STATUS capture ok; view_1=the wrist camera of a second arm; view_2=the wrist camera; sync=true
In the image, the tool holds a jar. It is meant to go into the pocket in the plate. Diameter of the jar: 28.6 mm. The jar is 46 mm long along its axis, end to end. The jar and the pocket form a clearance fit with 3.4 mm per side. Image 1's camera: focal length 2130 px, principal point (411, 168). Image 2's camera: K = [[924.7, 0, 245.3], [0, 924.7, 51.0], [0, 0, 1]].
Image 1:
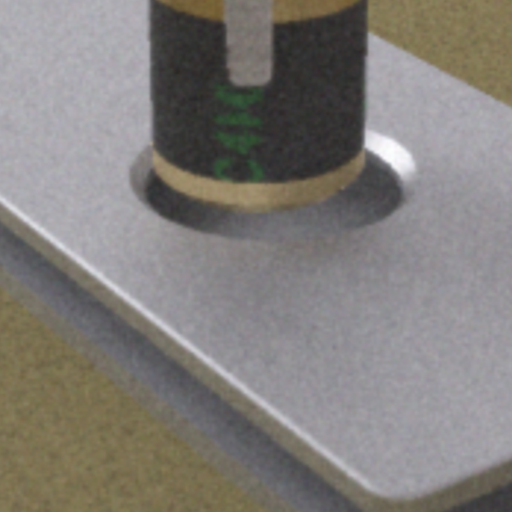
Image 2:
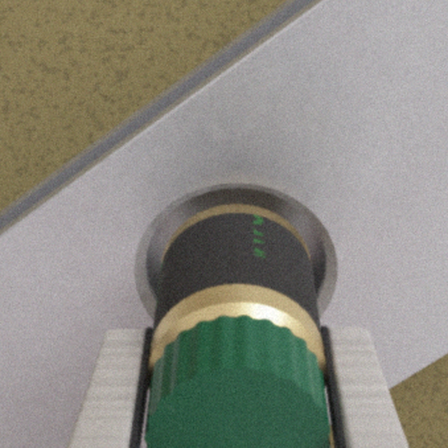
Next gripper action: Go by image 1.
It's lined up and straight, so push it straight in.
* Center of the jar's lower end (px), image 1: (258, 171)
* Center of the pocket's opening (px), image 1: (274, 173)
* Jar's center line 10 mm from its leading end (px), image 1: (258, 104)
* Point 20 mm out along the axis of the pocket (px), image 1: (275, 36)
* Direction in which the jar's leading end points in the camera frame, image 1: [-0.03, 0.90, 0.43]
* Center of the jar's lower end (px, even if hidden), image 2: (236, 264)
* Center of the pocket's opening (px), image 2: (236, 273)
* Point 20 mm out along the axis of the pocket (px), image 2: (236, 339)
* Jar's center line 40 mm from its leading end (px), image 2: (237, 412)
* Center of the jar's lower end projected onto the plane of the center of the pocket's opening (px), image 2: (236, 263)
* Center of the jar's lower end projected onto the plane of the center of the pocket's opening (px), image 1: (258, 173)
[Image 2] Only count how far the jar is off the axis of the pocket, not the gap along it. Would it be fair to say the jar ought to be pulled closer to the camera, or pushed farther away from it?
pushed
